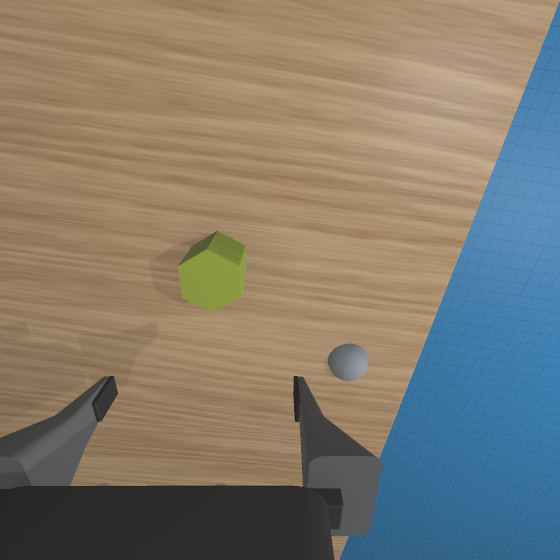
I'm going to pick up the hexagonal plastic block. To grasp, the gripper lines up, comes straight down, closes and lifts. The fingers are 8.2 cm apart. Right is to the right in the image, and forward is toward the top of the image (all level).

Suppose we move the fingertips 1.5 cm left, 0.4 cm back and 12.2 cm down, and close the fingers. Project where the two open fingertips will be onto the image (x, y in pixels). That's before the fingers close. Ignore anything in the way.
[164, 281] and [267, 281]

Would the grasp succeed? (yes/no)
yes
